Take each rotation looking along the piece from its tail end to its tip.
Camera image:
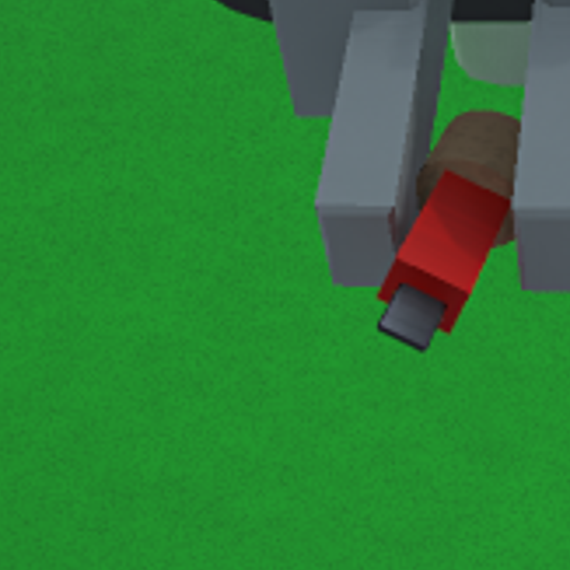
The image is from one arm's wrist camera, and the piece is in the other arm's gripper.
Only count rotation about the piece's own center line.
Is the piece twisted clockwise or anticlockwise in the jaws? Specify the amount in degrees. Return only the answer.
Anticlockwise, 26°
